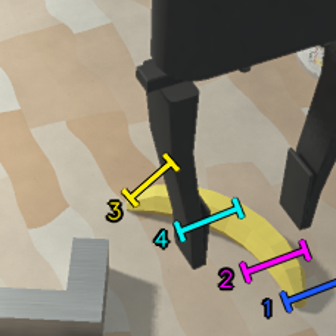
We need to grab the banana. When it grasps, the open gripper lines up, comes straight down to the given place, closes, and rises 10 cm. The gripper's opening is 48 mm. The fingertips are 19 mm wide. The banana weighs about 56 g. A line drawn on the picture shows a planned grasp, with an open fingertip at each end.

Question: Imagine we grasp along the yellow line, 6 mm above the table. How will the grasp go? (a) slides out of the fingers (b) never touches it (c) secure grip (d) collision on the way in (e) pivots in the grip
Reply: d
